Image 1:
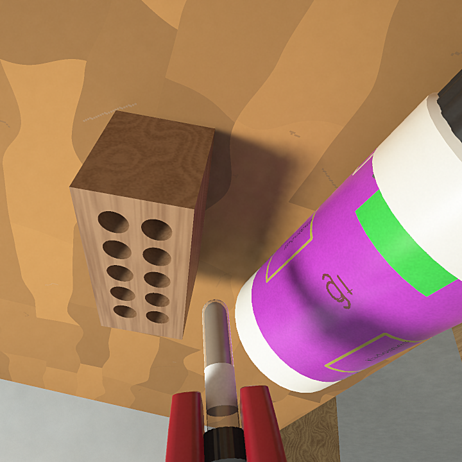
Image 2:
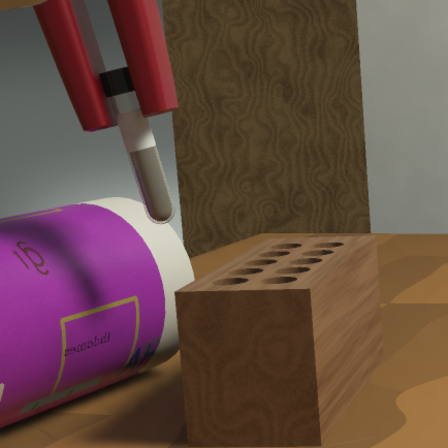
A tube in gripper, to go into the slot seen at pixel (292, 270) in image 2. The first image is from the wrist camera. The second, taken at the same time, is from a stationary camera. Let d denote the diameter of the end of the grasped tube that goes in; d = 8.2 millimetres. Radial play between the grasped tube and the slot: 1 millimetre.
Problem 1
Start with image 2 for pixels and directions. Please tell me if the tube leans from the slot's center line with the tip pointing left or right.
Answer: right
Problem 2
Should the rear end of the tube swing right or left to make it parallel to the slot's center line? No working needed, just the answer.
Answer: right
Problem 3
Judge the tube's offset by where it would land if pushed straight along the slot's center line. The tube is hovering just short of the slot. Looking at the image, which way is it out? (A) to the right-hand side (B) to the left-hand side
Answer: B
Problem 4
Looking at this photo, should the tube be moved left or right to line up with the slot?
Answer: It should be moved right.
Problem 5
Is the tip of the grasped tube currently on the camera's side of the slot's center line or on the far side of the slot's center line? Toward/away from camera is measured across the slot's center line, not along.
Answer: far side
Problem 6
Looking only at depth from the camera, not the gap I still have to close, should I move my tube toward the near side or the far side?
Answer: Toward the near side.
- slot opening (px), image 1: (117, 249)
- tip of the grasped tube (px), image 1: (214, 301)
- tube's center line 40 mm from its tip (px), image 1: (224, 438)
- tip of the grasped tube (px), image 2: (164, 223)
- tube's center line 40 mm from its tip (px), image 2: (123, 88)
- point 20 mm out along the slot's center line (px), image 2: (287, 202)
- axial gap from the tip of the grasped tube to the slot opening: 15.2 mm
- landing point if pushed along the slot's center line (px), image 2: (169, 275)
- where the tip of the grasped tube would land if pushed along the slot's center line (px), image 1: (220, 264)
